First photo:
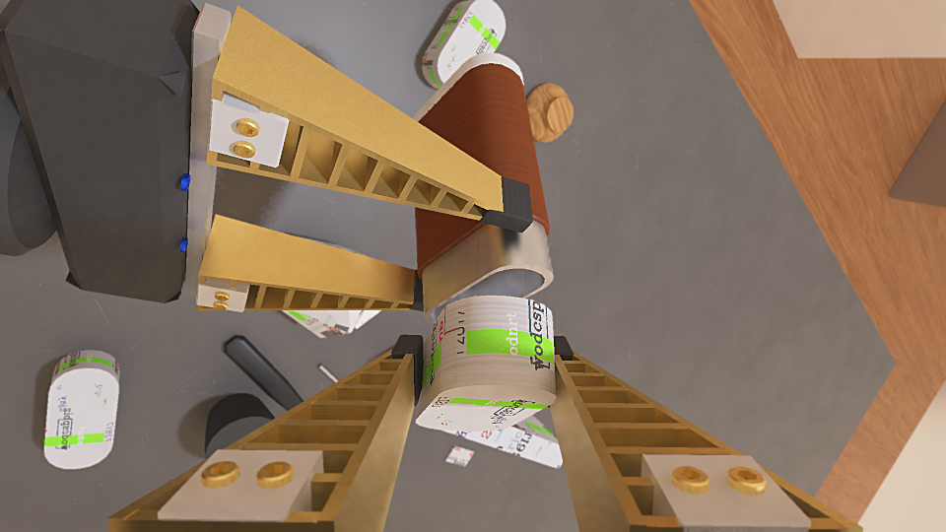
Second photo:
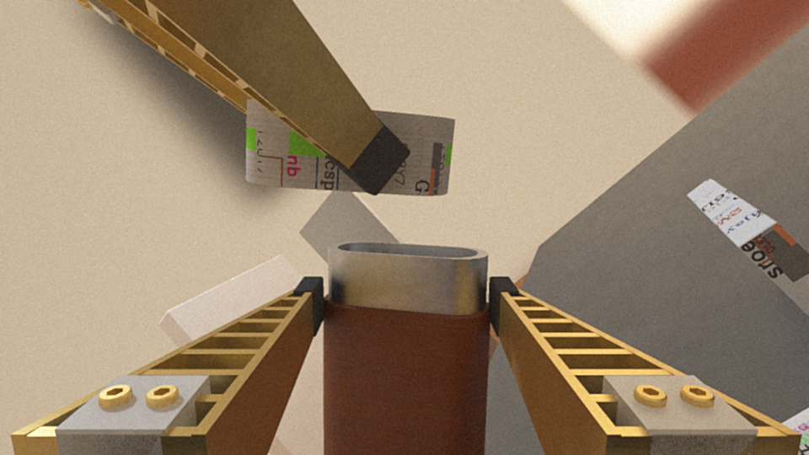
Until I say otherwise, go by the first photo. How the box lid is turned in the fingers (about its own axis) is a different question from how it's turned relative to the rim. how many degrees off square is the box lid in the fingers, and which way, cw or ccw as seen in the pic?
16° cw
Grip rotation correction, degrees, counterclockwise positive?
+16°
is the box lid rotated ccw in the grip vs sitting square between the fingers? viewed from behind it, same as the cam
no
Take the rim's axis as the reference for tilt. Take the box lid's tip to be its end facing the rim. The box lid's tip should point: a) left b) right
a
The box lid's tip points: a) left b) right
b
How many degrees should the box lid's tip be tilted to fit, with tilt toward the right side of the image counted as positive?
-6°
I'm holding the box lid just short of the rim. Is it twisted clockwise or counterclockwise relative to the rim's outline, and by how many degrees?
Counterclockwise, 25 degrees.
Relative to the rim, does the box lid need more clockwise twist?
Yes.
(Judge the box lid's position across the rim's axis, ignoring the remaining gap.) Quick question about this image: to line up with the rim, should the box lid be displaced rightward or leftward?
It should be displaced rightward.
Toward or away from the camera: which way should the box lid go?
Away from the camera
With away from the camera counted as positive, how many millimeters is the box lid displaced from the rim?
-23.2 mm
